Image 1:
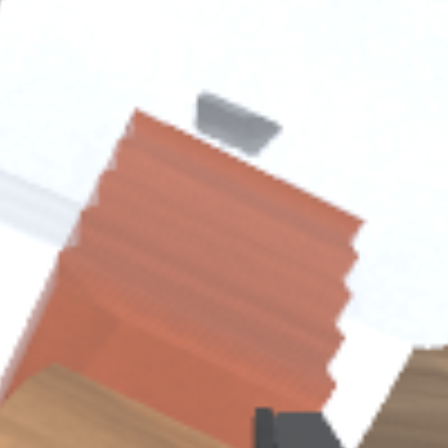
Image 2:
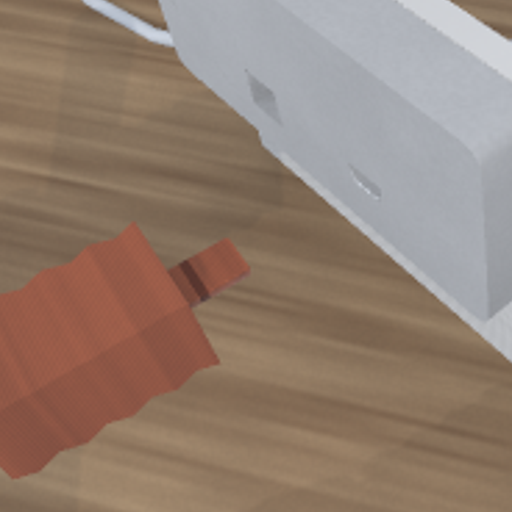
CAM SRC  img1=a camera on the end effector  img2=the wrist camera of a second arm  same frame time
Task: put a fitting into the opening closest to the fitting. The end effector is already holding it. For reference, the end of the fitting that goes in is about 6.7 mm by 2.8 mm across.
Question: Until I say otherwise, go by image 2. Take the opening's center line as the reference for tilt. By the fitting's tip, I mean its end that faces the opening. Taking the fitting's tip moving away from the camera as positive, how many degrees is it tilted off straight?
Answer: -7°
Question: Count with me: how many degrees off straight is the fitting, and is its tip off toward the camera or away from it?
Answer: 7 degrees, toward the camera.
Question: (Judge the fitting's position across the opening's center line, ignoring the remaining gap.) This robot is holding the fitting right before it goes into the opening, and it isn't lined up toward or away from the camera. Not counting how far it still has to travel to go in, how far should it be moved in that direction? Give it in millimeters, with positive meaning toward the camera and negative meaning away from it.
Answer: +1.4 mm
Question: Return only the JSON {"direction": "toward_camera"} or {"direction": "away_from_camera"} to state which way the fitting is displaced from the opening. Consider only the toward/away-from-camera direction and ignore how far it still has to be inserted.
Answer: {"direction": "away_from_camera"}
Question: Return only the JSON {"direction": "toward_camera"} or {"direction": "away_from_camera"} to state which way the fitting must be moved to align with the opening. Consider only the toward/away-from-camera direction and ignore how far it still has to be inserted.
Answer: {"direction": "toward_camera"}
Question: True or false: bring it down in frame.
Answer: True
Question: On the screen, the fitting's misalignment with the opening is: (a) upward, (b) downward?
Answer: (a) upward
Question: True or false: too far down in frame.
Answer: False
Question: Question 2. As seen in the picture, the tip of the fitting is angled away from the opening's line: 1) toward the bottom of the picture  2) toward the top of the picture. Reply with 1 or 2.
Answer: 1
